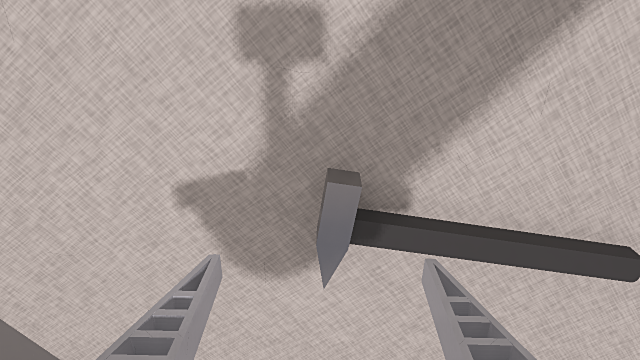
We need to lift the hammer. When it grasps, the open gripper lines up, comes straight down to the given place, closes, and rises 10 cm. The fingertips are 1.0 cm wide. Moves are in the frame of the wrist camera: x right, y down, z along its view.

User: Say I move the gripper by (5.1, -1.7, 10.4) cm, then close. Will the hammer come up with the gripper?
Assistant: No.

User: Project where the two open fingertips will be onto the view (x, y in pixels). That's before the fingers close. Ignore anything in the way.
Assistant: (343, 202) and (461, 204)

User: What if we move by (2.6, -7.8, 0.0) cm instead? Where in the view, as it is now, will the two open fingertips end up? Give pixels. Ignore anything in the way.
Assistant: (292, 54) and (494, 57)

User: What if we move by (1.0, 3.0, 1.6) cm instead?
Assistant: (255, 330) and (437, 334)
